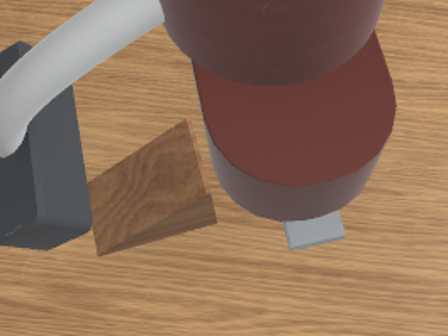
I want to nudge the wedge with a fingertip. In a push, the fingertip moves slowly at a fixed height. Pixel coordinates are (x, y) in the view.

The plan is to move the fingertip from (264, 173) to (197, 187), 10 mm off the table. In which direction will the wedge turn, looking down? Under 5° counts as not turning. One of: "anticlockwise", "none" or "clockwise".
none
